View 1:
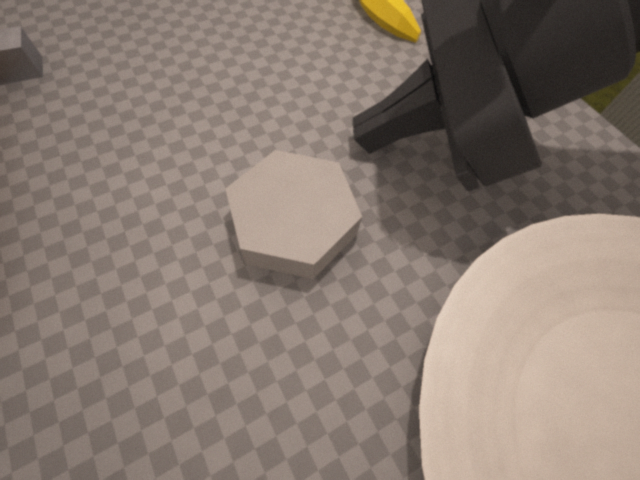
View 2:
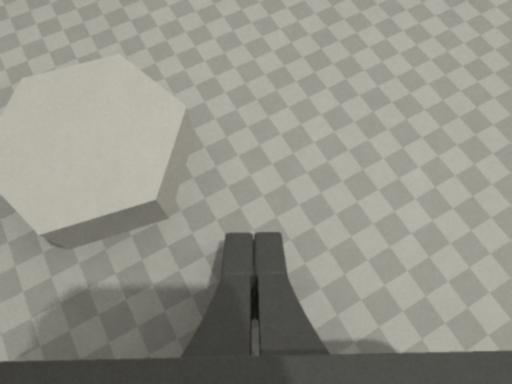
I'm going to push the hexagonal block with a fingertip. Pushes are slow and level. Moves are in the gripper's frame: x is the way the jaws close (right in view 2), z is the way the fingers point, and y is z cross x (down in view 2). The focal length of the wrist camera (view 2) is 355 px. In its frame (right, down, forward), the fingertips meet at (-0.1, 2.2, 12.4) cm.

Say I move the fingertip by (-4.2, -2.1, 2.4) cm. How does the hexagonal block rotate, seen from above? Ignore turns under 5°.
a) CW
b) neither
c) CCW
b

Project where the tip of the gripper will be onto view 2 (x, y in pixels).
(142, 174)
